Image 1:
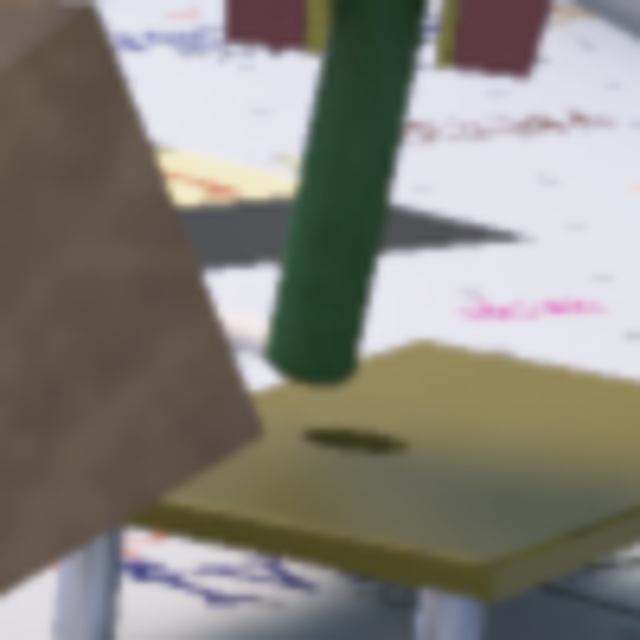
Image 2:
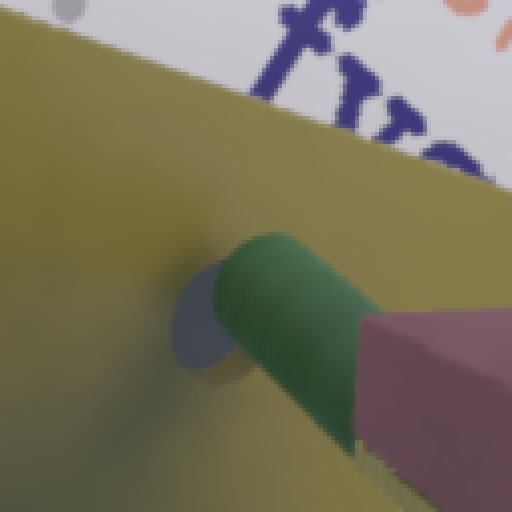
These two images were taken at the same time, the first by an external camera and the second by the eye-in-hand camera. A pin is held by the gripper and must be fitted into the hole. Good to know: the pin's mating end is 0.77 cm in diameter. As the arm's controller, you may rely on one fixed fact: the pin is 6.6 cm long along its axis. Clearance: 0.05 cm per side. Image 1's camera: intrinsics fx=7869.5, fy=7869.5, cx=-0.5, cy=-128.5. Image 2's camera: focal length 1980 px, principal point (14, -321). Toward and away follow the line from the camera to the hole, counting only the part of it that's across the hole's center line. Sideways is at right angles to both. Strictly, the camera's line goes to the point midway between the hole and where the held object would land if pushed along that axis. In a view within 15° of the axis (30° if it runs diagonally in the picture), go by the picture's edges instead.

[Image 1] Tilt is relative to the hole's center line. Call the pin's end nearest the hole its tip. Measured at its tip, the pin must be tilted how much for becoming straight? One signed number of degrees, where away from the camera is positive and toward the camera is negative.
-7°

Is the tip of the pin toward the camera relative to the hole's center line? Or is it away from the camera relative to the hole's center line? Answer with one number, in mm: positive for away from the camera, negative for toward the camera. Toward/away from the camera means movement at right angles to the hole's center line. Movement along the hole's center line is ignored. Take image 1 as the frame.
-1

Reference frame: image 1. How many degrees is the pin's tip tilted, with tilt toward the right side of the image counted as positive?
-5°
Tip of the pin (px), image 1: (307, 373)
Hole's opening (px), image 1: (355, 440)
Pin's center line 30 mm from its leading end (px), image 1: (377, 20)
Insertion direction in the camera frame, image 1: [-0.10, 0.99, 0.13]
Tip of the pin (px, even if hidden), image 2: (260, 284)
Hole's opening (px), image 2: (226, 322)
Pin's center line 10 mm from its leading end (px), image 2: (333, 351)
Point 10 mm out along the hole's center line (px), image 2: (310, 373)
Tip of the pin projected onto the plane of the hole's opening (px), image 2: (218, 260)
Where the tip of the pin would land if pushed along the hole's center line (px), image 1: (300, 436)

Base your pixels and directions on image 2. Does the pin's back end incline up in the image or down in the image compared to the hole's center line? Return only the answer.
Down

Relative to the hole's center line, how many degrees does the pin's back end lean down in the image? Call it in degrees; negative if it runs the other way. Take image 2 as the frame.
+8
